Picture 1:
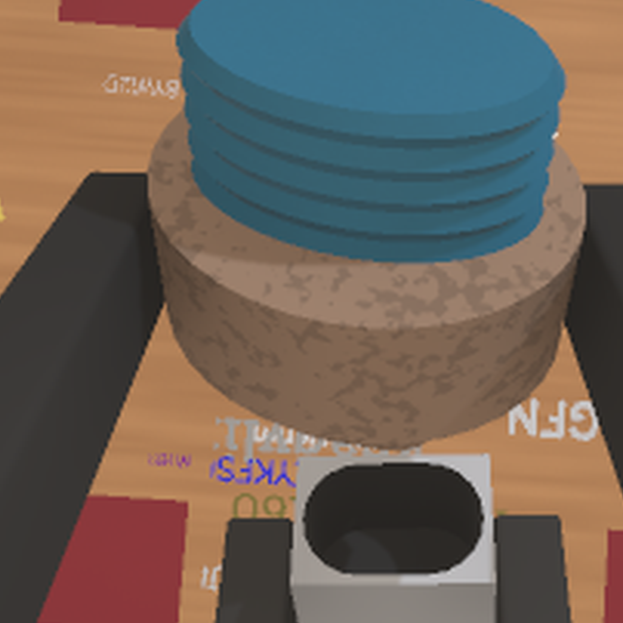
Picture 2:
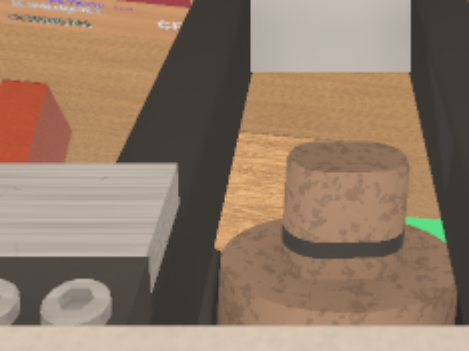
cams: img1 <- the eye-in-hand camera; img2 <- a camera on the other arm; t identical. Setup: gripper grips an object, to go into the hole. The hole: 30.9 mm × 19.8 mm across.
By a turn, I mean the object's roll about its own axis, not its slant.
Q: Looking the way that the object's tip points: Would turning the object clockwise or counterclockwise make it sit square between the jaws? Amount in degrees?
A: Counterclockwise, 10°
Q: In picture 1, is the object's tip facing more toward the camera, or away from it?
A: Away
